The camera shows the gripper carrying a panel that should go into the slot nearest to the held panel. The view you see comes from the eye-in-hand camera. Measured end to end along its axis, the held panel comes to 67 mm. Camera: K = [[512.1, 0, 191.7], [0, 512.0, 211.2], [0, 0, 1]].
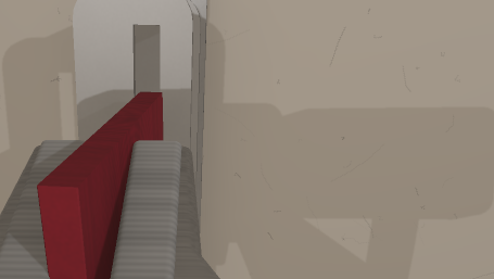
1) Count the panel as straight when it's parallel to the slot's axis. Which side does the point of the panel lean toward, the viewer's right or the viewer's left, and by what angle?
The viewer's right, 2°

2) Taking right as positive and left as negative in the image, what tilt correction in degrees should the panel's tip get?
-2°

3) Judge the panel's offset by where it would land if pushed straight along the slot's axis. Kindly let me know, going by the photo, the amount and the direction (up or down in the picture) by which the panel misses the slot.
Down, 15.1 mm

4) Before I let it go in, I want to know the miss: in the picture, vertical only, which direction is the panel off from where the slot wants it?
Down

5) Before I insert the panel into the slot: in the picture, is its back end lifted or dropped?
Dropped

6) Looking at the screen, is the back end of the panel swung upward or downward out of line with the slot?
downward

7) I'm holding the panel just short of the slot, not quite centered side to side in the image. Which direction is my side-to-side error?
Rightward.
